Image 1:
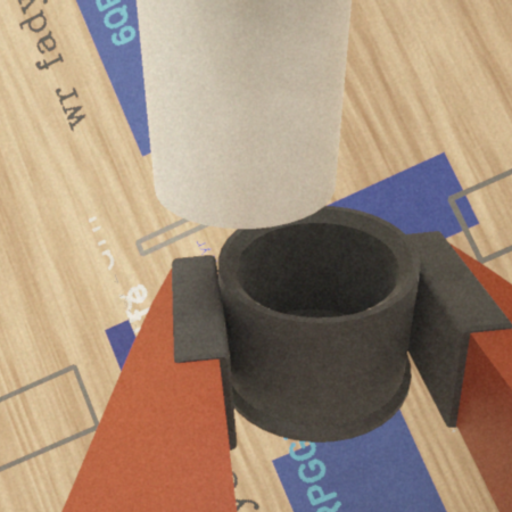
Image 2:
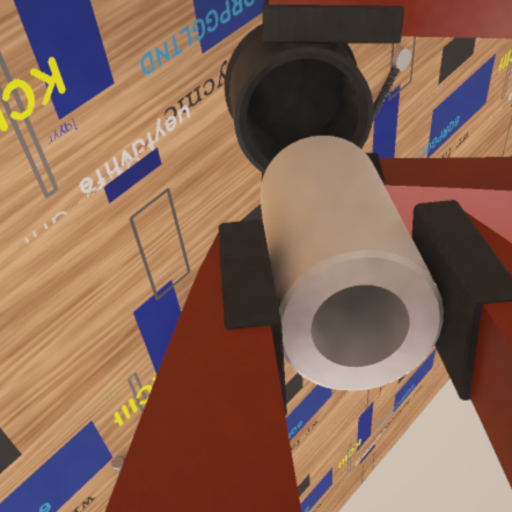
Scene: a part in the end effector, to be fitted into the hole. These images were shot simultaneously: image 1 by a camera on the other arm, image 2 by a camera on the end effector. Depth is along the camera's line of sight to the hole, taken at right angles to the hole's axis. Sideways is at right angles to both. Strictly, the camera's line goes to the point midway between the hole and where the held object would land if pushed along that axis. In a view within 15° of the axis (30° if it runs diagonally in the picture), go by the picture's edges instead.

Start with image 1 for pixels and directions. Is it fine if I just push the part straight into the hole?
Not yet. Swing the part's tail end 2.2 deg left and 2.3 deg towards the camera, pivoting on its leading end. Move the part 12 mm right and 4 mm away from the camera. Then slide it straight in.
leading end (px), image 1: [244, 182]
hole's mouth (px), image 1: [316, 257]
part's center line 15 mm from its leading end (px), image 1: [244, 89]
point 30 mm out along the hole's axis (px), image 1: [321, 95]
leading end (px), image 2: [319, 193]
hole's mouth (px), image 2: [304, 118]
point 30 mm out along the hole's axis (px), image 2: [322, 165]
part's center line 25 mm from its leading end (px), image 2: [333, 239]
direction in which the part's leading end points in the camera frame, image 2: [-0.02, -0.51, 0.86]
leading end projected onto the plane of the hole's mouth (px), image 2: [309, 164]
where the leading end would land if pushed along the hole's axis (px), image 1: [248, 270]
